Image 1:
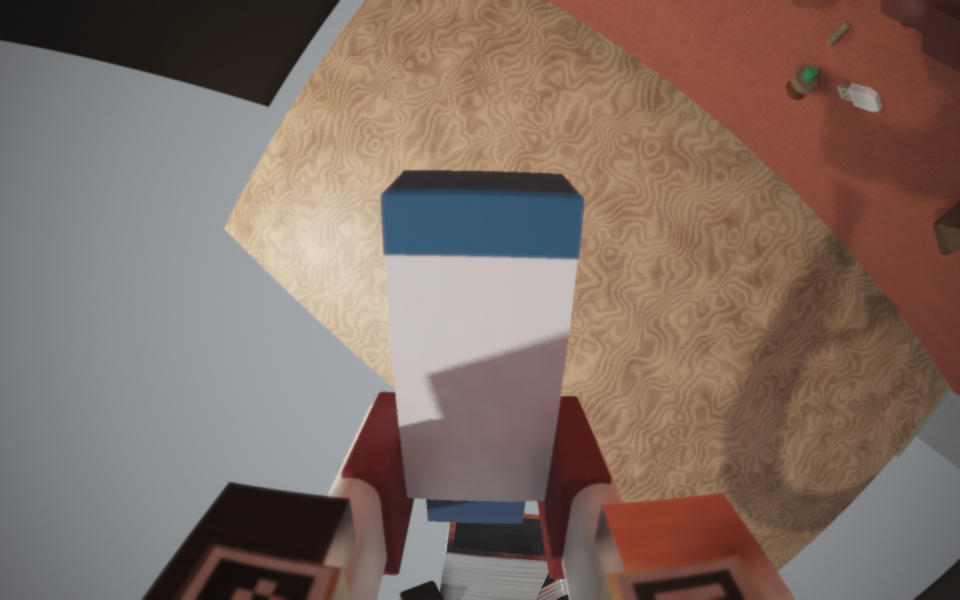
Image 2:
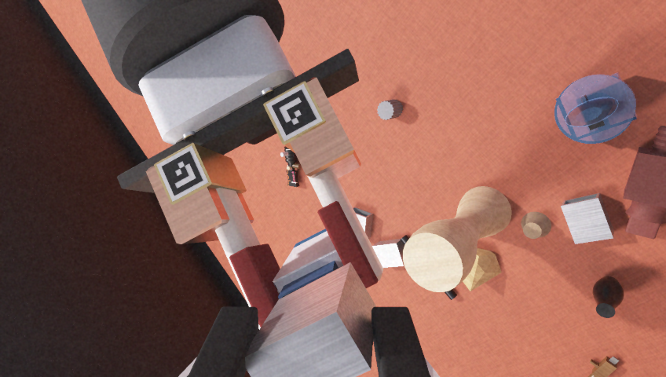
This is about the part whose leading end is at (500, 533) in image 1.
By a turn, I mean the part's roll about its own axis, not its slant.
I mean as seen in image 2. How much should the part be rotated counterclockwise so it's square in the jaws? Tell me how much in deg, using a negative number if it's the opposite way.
-30
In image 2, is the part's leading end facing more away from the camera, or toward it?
Away
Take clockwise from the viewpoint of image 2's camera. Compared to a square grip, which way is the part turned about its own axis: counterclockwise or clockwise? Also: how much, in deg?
Counterclockwise, 30 deg
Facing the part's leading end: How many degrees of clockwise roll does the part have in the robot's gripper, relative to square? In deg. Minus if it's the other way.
30
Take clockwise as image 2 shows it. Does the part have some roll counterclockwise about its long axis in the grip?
Yes
